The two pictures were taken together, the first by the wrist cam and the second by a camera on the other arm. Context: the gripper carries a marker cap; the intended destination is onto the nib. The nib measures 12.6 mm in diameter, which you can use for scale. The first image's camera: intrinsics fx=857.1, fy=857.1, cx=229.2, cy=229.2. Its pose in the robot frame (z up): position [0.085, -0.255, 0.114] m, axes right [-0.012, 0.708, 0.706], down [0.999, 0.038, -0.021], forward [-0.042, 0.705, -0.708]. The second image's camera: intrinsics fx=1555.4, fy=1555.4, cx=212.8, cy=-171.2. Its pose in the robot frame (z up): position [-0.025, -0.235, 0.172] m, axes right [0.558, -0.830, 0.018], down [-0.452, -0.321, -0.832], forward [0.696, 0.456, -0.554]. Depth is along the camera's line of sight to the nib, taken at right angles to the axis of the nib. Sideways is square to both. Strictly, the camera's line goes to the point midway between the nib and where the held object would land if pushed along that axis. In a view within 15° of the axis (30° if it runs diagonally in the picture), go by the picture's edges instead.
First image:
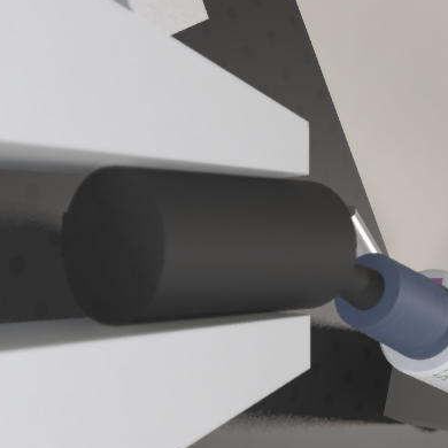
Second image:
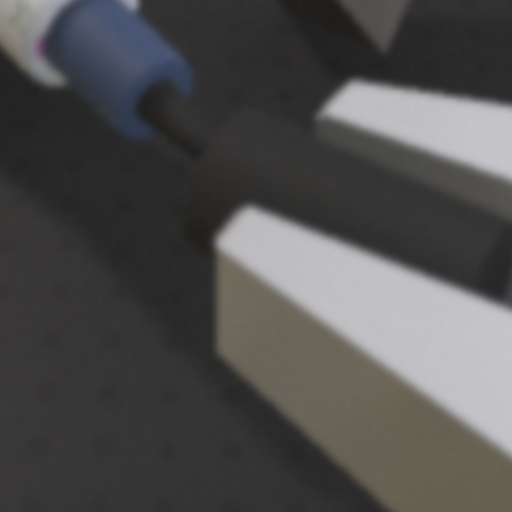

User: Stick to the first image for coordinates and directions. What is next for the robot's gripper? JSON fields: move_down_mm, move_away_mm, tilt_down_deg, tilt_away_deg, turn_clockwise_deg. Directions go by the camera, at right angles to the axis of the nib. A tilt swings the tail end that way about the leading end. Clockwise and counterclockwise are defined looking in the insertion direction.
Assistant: {"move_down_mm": 1.4, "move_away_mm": -0.6, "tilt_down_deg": -18, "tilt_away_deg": 9, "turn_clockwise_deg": 0}
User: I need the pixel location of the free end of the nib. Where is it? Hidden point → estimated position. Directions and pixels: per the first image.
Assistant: (322, 266)
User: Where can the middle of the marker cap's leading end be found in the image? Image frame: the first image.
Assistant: (305, 244)
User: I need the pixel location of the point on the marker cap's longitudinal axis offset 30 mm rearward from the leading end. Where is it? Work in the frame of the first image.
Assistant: (132, 245)
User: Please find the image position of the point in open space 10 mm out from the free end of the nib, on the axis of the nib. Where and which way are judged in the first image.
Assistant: (276, 241)
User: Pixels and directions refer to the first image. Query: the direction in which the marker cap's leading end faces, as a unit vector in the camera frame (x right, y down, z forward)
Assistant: [0.69, 0.01, 0.73]
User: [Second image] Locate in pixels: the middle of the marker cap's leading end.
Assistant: (221, 177)
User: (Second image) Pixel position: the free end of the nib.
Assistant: (208, 149)
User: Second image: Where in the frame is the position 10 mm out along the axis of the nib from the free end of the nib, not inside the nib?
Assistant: (262, 201)
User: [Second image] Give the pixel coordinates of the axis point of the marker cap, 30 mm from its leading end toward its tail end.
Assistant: (461, 286)
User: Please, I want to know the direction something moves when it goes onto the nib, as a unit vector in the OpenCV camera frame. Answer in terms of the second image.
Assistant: [-0.61, -0.45, 0.65]
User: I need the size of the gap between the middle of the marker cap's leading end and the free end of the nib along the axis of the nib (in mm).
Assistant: 4 mm
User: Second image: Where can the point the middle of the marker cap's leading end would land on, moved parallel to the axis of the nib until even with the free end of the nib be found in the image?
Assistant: (198, 155)
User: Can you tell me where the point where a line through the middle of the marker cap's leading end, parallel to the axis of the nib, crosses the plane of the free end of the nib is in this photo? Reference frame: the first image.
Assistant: (325, 255)
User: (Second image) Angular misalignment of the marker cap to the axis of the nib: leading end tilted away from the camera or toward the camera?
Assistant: toward
